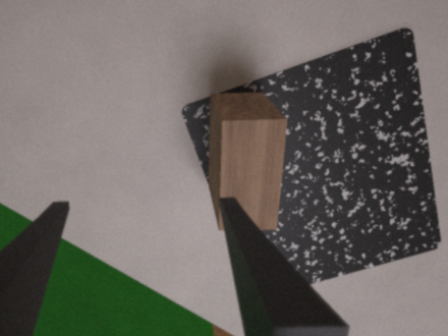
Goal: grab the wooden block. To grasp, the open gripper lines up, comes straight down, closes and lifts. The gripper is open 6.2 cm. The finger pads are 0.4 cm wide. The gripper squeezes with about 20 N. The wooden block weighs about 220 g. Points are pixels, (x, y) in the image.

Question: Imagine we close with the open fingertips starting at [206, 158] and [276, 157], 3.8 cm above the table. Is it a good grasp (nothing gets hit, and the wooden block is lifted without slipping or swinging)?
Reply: Yes.
